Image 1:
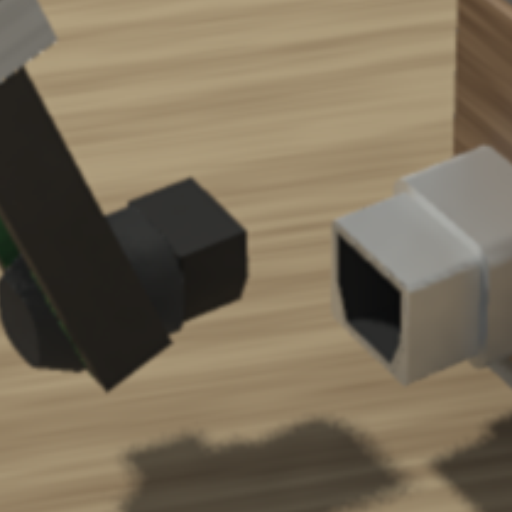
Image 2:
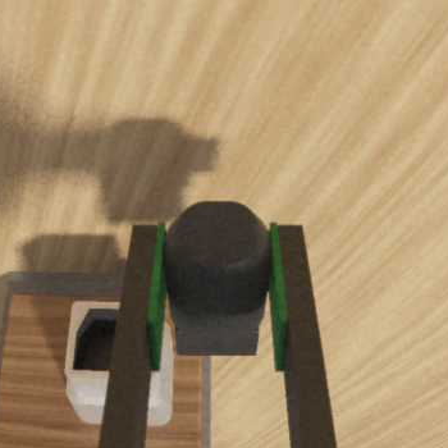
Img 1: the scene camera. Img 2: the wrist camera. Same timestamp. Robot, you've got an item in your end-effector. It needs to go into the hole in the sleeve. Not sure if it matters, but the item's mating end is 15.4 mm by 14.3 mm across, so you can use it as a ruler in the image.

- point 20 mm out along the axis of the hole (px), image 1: [249, 351]
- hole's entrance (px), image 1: [369, 302]
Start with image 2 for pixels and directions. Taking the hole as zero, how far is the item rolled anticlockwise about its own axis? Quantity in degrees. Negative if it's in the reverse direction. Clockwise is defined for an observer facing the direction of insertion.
0
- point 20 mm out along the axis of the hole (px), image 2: [98, 297]
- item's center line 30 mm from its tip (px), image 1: [40, 314]
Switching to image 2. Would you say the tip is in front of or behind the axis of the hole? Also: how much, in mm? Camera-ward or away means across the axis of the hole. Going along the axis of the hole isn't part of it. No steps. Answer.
in front, 4.9 mm
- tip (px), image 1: [221, 241]
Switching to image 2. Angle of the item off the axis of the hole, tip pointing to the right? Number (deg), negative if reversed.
0
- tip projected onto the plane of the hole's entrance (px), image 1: [283, 217]
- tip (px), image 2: [216, 323]
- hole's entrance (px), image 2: [112, 339]
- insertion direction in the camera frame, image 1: [0.86, -0.29, 0.42]
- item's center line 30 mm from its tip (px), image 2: [217, 243]
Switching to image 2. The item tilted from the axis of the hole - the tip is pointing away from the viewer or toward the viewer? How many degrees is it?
toward, 1°
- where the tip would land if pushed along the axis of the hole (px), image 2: [216, 344]
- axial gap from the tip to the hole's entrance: 10.7 mm
